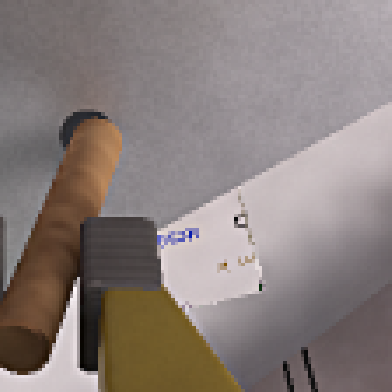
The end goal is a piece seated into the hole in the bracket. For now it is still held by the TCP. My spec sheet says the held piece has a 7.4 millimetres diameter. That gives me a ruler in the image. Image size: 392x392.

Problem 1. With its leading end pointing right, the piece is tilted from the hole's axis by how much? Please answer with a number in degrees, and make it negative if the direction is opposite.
10.6
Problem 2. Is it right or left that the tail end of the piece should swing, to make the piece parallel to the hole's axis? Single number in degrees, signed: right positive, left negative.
10.6
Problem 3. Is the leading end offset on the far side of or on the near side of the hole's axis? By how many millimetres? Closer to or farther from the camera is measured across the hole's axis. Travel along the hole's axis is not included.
Far side, 0.6 mm
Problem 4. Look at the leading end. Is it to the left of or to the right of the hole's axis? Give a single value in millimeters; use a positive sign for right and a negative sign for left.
1.6
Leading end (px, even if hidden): (98, 140)
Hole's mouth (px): (87, 134)
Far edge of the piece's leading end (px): (98, 159)
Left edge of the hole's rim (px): (59, 136)
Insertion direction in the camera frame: [0.04, -0.56, 0.83]
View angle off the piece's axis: 27.0°
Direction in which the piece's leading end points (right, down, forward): [0.22, -0.55, 0.81]
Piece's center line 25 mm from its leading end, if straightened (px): (102, 225)
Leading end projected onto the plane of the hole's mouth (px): (98, 137)
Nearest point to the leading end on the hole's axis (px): (87, 137)
